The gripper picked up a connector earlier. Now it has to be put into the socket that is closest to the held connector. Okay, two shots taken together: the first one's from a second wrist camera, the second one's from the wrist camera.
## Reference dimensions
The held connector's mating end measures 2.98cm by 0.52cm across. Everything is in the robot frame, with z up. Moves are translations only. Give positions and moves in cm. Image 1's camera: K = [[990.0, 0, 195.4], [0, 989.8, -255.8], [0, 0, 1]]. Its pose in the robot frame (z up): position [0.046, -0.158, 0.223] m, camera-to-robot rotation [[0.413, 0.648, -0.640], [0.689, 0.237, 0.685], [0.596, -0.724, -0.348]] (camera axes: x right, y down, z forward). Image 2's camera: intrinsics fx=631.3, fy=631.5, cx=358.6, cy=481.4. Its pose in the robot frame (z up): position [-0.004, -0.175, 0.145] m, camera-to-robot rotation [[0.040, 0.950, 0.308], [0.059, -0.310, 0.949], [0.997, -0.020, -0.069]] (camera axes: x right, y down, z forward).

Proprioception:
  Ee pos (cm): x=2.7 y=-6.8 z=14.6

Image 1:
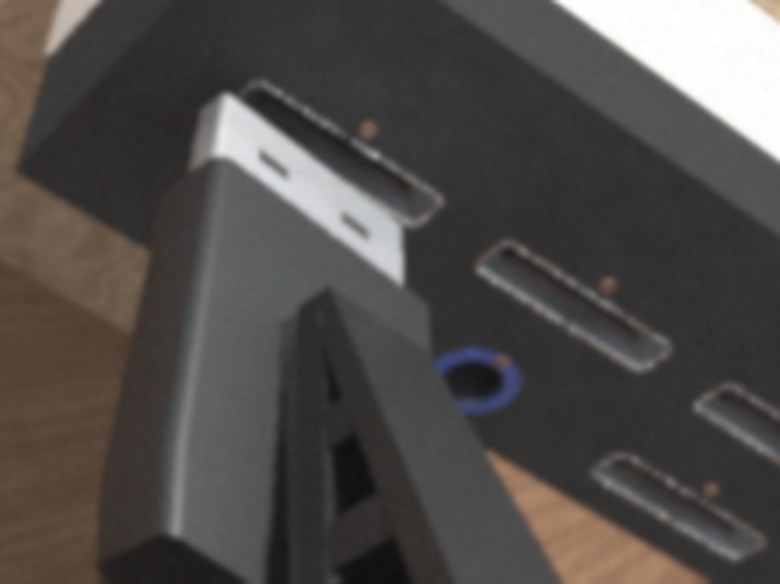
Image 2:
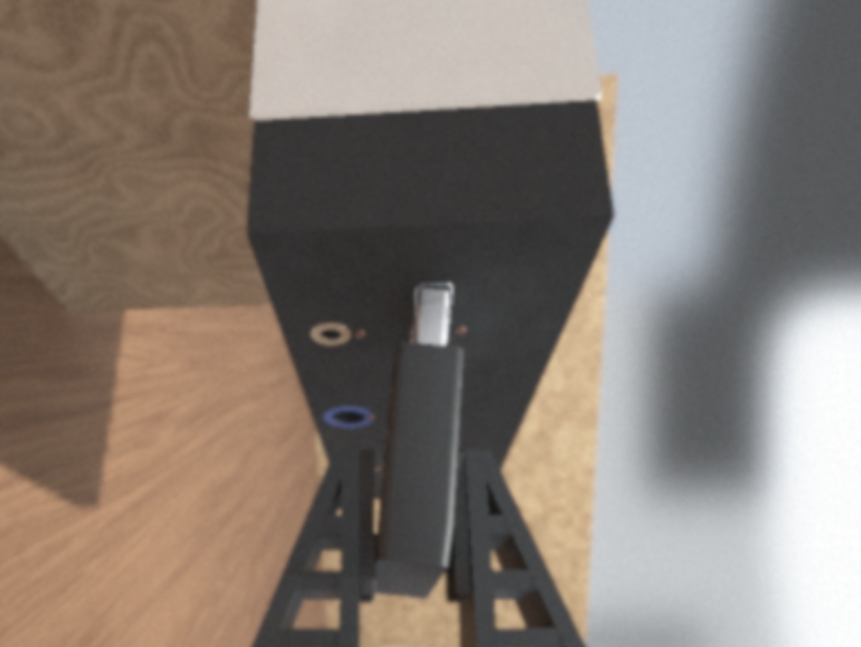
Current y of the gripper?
-6.8 cm
